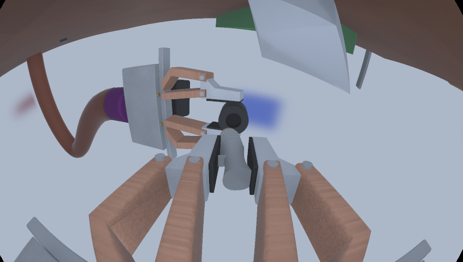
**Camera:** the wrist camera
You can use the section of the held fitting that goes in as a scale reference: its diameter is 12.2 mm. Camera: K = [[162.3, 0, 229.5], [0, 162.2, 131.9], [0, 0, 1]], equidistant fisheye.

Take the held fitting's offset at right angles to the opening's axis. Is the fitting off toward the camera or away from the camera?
away from the camera
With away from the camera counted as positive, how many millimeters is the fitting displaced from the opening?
2 mm
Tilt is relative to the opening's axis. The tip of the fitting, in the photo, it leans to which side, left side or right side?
left
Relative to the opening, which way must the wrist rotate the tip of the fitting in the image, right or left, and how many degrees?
Right, 9 degrees
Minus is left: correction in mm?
3 mm
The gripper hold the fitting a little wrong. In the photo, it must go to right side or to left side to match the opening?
Right side
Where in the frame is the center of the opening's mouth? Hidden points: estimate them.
(233, 120)
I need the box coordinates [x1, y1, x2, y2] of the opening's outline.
[225, 113, 240, 127]
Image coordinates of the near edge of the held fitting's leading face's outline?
(229, 127)
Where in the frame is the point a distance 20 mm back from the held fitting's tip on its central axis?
(231, 149)
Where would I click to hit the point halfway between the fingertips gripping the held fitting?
(234, 148)
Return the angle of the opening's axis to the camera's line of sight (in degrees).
20
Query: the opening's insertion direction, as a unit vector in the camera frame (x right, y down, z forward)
[0.05, -0.40, 0.92]
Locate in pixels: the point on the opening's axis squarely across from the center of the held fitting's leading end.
(232, 132)
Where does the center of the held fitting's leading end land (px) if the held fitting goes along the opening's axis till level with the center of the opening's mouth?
(230, 122)
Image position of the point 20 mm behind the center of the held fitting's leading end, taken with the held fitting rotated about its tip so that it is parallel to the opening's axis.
(226, 149)
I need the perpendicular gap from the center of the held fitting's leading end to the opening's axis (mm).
3
